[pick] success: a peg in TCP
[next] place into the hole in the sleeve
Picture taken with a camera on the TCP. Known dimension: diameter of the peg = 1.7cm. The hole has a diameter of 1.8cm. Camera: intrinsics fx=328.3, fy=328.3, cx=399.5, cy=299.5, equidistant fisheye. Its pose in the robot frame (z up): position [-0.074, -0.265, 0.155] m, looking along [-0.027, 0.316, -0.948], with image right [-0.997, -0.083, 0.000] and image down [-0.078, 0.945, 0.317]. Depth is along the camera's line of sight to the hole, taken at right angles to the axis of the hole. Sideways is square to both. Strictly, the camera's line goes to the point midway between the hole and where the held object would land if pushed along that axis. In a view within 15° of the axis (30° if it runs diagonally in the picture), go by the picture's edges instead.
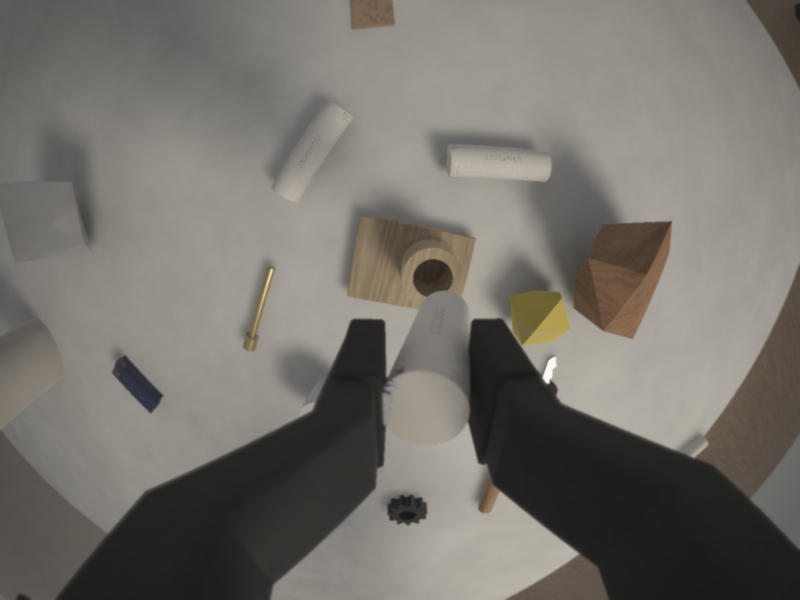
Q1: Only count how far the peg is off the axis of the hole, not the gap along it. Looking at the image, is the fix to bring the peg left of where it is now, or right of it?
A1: The fix is to bring it right.
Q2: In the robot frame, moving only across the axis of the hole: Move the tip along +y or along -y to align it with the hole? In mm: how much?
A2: -y, 1.8 mm
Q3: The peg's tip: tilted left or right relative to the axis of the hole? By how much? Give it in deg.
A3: Right, 10.0 degrees
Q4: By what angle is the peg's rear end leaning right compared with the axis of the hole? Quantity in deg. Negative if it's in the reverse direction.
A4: -10.0
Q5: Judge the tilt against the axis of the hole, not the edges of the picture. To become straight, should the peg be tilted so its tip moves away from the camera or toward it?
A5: It should be tilted so its tip moves toward the camera.
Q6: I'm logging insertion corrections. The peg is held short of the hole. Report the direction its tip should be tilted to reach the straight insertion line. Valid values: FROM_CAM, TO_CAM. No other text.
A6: TO_CAM
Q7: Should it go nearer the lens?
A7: Yes
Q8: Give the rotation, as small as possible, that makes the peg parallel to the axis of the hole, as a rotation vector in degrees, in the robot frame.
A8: [-1, -11, 0]
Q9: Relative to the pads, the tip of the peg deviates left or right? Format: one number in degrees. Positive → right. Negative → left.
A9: 11.3
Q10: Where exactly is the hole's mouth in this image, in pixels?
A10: (433, 278)
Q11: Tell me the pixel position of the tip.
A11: (444, 315)
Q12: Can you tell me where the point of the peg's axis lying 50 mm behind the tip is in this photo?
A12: (425, 401)
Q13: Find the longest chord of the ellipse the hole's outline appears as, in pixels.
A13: 40 px
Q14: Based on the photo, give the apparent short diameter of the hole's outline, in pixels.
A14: 38 px
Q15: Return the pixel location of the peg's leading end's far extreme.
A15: (452, 338)
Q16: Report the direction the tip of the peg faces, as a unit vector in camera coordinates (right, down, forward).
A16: [0.20, -0.29, 0.94]
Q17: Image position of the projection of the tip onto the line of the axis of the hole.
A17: (444, 310)
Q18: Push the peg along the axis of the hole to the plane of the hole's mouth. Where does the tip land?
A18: (432, 282)
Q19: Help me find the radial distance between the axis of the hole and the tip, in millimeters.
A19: 1.8 mm
